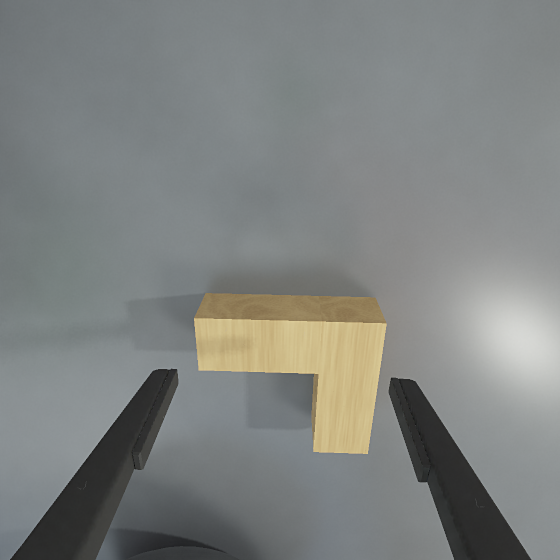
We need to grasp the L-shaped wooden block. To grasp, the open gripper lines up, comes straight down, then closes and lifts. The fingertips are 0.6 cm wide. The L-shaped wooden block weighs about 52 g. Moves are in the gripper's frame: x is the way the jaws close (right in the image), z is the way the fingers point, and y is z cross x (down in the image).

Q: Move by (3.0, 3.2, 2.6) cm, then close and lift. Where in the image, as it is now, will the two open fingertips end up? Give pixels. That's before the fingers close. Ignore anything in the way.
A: (268, 399) and (435, 406)

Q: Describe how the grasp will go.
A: The fingers miss it, and close on air.

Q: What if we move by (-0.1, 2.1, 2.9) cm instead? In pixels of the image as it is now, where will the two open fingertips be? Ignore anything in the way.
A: (197, 372) and (363, 379)

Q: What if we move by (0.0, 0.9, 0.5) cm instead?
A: (184, 386) and (382, 394)
